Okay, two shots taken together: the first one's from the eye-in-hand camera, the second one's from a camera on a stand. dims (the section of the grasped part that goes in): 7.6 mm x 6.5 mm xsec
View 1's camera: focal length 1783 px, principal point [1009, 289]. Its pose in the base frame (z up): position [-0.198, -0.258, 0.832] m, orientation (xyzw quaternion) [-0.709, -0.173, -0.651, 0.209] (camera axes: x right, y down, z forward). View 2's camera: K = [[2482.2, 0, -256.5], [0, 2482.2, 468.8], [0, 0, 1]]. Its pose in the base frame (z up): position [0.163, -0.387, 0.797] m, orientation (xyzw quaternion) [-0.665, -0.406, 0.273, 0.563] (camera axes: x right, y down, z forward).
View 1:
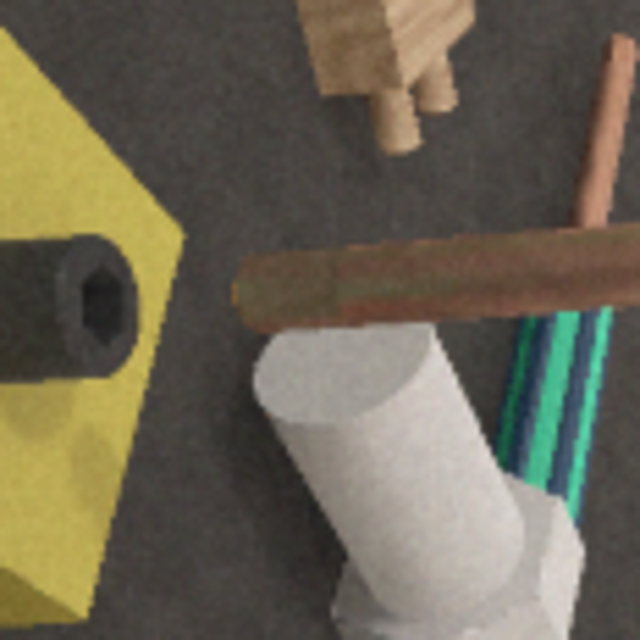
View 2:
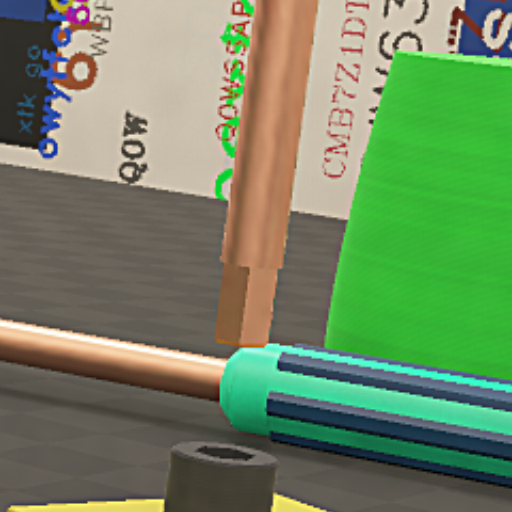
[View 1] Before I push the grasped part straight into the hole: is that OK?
No. Roll the grasped part 14 degrees clockwise, as seen from its back end. Then guide it straight in.
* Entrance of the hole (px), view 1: [103, 305]
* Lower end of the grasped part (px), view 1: [249, 294]
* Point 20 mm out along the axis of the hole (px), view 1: [311, 290]
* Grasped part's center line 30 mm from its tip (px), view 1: [564, 270]
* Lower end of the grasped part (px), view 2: [240, 343]
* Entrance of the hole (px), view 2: [225, 453]
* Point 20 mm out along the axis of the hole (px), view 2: [246, 296]
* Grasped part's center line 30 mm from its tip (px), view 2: [273, 102]
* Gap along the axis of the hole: 14.1 mm
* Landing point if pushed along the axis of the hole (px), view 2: [225, 453]
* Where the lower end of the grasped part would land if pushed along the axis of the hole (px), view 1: [104, 305]
